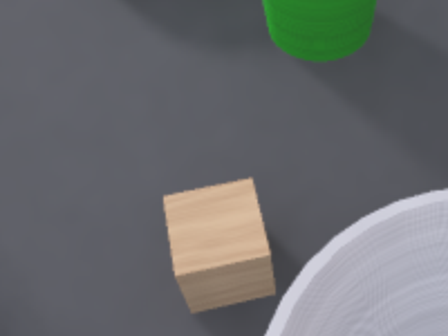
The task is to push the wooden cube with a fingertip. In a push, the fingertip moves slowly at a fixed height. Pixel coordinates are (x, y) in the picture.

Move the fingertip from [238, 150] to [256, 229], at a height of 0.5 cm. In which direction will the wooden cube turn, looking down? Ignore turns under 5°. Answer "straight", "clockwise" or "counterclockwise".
clockwise
